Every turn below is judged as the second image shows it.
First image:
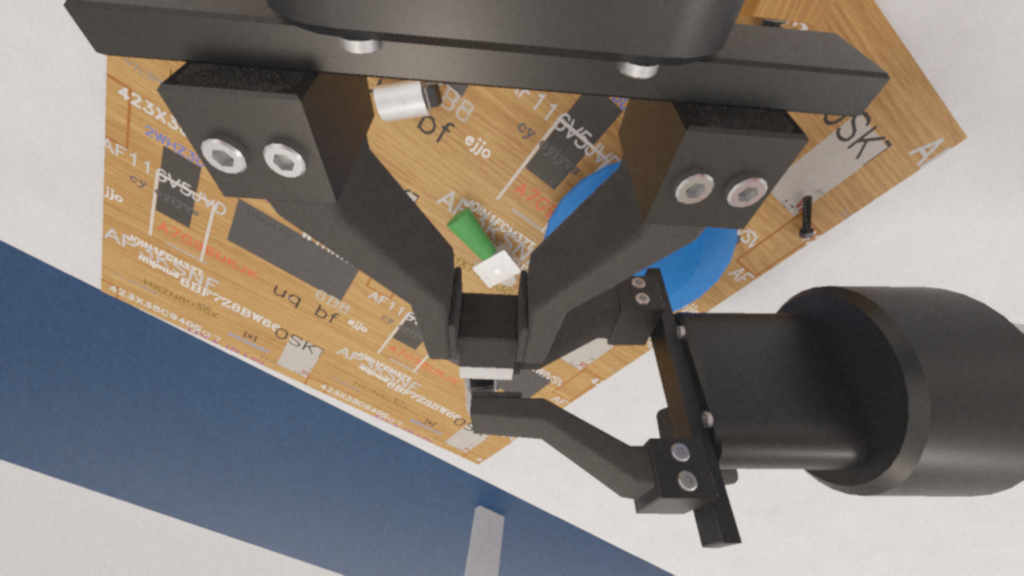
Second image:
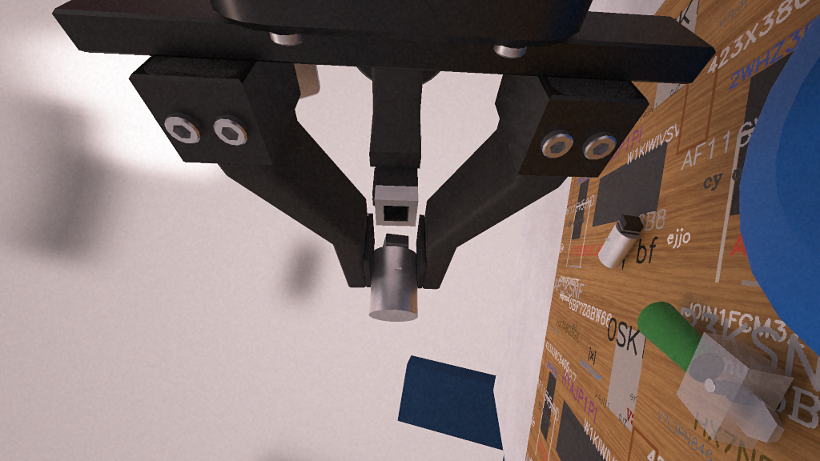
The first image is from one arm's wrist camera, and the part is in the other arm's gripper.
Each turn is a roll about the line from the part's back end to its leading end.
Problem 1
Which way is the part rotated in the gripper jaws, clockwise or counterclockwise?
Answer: Clockwise

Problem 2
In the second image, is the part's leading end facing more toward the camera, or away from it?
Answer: Away

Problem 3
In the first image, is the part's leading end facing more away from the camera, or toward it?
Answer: Toward

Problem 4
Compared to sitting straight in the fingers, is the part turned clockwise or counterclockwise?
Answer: Clockwise
